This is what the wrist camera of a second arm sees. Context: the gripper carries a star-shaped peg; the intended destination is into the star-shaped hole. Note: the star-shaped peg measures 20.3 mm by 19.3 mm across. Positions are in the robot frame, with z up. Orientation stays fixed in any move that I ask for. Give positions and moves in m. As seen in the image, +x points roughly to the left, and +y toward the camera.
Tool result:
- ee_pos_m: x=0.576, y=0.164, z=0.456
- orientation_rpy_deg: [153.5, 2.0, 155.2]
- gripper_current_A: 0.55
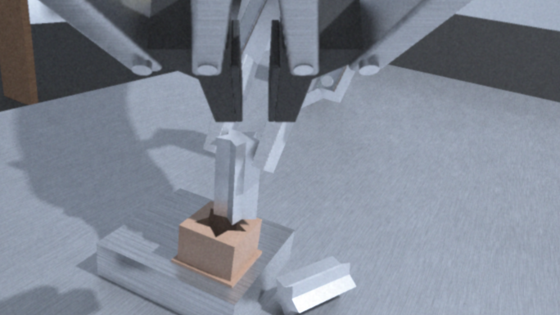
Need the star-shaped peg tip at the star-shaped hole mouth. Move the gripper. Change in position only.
x=0.006, y=0.004, z=-0.004
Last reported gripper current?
0.55 A
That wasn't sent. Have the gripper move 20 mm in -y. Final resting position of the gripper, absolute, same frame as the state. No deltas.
x=0.576, y=0.144, z=0.456
